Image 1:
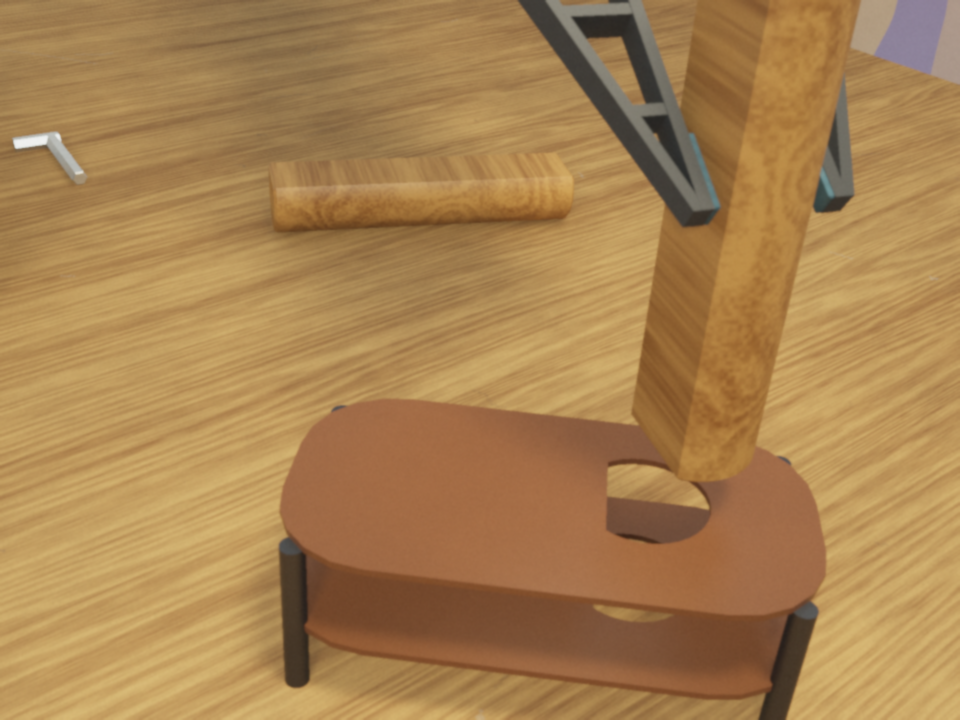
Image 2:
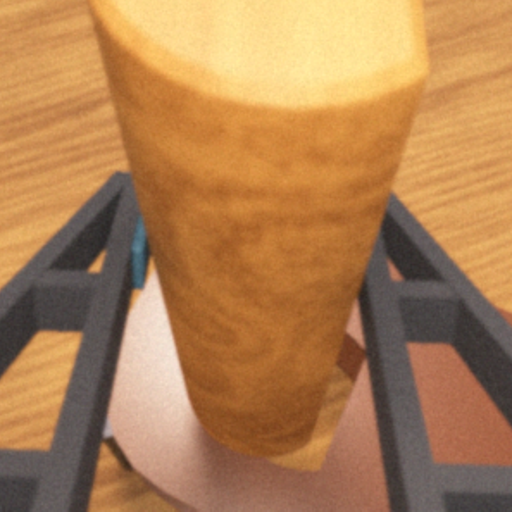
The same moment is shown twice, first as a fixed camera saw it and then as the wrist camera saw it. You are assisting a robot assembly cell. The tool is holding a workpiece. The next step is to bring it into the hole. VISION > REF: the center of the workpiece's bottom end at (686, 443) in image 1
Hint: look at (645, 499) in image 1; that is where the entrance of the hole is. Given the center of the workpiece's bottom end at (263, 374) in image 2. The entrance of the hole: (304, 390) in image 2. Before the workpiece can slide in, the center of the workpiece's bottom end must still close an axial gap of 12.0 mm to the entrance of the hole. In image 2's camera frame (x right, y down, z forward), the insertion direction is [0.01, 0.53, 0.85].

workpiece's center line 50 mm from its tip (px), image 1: (733, 206)
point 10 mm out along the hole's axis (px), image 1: (652, 458)
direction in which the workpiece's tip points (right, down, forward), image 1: [-0.06, 0.84, 0.54]
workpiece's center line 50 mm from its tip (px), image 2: (270, 256)
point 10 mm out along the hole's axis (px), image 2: (307, 375)
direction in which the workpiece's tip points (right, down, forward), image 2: [0.01, 0.53, 0.85]
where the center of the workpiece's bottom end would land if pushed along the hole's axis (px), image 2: (262, 392)
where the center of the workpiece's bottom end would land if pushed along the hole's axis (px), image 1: (677, 491)

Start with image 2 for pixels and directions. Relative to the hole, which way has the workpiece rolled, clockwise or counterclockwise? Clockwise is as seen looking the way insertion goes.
counterclockwise

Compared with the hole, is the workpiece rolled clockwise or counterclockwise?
counterclockwise

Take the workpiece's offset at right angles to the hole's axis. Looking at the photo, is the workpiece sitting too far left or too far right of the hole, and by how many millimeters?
Too far left, 7.2 mm

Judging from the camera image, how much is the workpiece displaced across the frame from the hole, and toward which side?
7.2 mm toward the left

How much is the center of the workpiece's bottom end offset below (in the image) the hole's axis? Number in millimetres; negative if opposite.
0.3

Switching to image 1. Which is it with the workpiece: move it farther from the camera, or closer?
Move it closer to the camera, 4.3 mm.

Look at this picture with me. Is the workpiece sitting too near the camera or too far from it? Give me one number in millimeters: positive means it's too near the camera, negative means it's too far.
-4.3 mm
